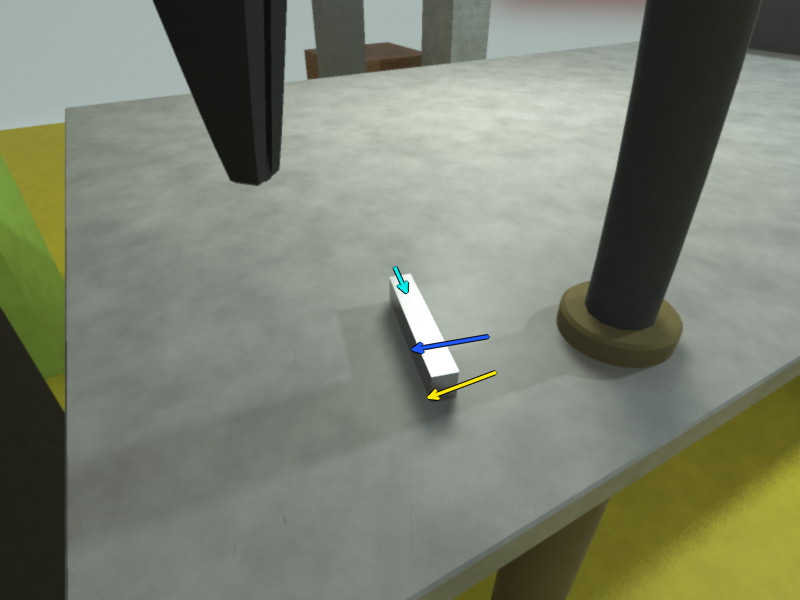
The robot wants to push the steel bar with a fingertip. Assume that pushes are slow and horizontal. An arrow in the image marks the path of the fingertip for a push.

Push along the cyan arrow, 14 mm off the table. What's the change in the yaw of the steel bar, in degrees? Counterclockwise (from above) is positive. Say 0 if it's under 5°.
0
